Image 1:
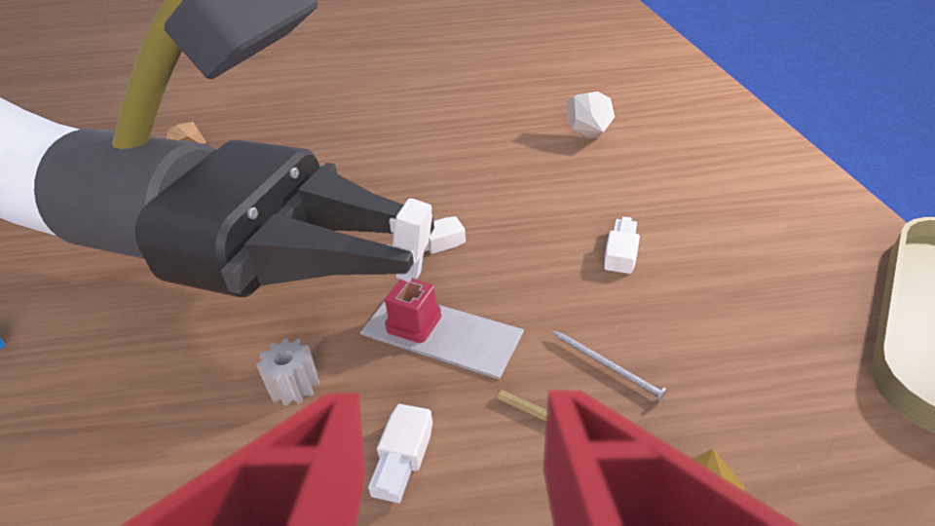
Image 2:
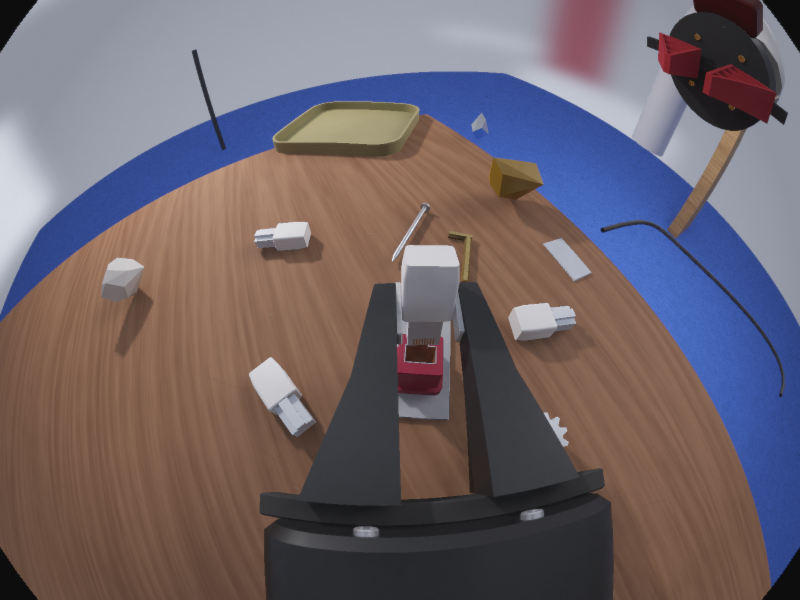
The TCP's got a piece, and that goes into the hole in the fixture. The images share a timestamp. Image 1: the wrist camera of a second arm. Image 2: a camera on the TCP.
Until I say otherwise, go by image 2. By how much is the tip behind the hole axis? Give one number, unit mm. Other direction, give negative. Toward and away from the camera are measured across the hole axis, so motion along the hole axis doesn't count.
0.6

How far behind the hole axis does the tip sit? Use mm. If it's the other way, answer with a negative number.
0.6

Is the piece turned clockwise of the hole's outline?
No.

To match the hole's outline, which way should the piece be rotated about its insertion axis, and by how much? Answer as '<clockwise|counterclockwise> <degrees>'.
clockwise 6

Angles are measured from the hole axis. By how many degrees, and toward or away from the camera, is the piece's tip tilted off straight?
12 degrees, toward the camera.

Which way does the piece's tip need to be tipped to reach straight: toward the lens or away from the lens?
Away from the lens, by 12°.
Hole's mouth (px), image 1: (409, 292)
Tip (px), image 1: (407, 271)
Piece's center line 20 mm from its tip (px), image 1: (411, 240)
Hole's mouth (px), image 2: (420, 354)
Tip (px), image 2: (422, 338)
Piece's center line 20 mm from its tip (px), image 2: (426, 298)
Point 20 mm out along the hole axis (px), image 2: (424, 330)
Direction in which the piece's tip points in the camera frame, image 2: [-0.02, 0.73, 0.68]
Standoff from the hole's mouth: 12.8 mm
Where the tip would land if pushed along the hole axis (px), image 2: (420, 352)
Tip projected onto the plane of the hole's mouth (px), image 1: (410, 292)
